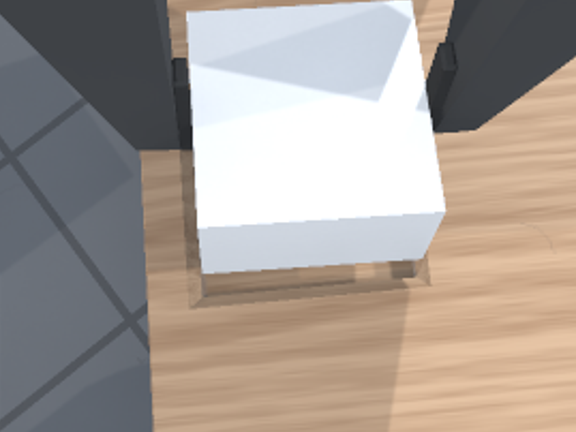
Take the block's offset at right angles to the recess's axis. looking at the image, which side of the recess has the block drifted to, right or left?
right

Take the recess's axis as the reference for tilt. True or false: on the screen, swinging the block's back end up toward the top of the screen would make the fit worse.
True

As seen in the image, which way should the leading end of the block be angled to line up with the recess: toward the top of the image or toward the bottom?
top

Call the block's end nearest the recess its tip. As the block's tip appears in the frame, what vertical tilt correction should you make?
Tip tilted up

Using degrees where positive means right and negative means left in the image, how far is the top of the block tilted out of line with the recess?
6°

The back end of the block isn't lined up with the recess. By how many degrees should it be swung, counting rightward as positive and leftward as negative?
-6°

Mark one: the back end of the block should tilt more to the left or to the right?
left
